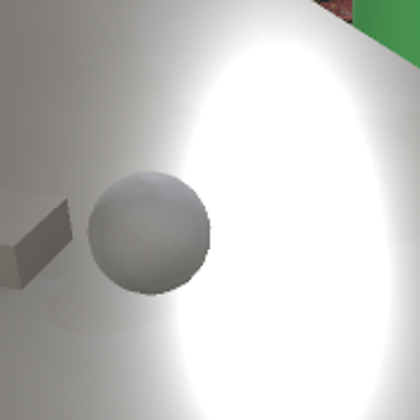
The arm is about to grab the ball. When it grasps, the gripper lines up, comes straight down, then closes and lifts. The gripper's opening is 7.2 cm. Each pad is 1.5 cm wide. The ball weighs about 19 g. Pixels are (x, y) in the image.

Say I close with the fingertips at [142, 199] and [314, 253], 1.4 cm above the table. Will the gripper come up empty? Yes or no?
Yes
